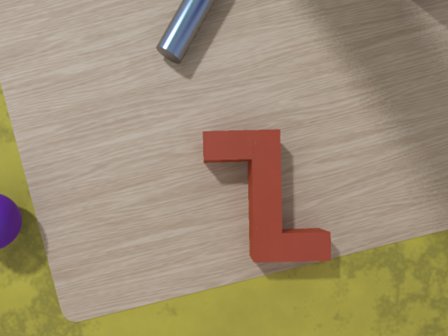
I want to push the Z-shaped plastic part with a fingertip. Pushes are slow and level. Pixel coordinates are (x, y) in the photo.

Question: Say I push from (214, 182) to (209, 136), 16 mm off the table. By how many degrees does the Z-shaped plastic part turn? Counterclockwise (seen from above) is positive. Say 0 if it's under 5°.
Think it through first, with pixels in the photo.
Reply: In the photo, it goes mostly up.
The center of mass is at (264, 195).
The push's line passes left of the center of mass.
Pushing up, left of the center of mass, turns it clockwise.
Answer: -13
